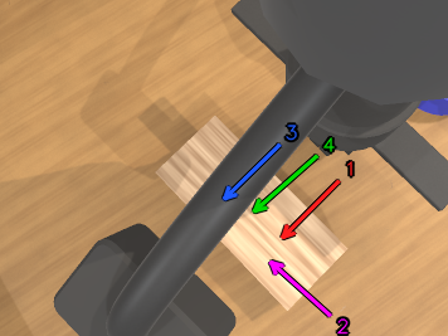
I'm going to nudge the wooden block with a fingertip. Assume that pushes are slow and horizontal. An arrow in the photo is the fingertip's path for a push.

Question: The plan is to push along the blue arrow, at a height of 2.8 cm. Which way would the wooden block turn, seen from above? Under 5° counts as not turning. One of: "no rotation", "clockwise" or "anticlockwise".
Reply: anticlockwise
